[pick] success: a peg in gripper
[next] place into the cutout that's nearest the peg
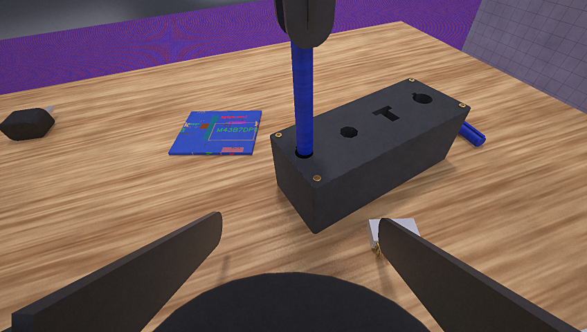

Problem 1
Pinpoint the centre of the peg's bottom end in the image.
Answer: (305, 150)
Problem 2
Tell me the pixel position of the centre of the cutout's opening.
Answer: (304, 152)
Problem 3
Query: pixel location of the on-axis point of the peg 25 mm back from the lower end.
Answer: (304, 119)
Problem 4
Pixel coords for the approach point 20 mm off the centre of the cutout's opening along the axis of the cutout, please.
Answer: (303, 128)
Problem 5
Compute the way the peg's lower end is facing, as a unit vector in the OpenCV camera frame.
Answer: [0.05, 0.69, 0.72]
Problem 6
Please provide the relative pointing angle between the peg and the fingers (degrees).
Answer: 0
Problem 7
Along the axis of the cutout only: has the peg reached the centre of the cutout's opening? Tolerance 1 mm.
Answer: yes
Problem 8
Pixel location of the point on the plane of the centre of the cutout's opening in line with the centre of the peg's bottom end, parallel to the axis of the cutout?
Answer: (305, 150)
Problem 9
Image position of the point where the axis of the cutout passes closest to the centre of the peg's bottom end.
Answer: (304, 152)
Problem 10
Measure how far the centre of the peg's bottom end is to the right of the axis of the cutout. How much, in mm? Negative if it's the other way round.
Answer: 0.6
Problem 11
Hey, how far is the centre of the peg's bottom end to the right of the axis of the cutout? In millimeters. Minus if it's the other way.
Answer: 0.6
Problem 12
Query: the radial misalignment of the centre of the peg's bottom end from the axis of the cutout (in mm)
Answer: 1.9
